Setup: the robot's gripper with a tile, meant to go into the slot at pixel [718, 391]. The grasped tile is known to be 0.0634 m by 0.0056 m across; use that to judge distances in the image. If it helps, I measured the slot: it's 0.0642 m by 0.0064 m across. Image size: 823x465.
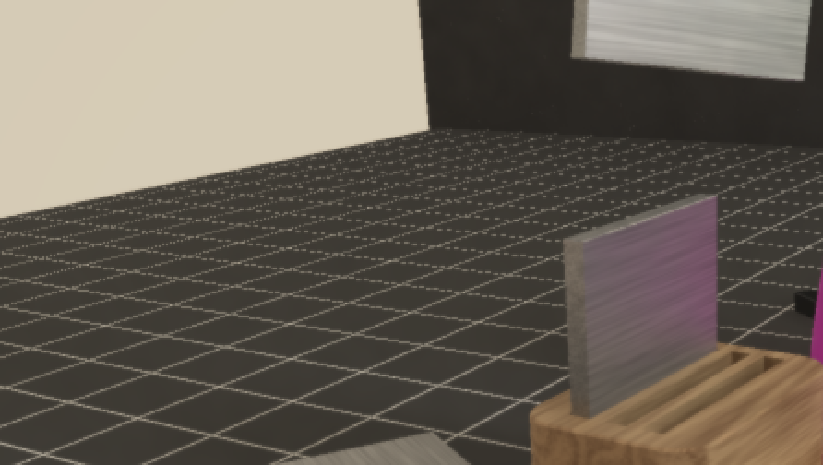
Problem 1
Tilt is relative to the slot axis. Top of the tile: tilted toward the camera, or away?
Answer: Away
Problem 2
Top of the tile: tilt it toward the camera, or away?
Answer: Toward
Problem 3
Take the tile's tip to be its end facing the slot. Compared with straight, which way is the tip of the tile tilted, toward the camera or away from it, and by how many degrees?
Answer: Toward the camera, 8°
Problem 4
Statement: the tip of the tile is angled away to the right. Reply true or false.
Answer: false
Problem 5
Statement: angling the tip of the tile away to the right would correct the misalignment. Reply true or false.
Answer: true
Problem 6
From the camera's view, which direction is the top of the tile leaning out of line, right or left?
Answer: Right
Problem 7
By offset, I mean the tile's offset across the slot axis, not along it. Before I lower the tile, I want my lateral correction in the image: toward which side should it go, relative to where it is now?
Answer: The right.
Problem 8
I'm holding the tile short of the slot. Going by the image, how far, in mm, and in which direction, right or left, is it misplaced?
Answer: 5.7 mm, left
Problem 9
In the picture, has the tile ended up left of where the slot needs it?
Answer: Yes
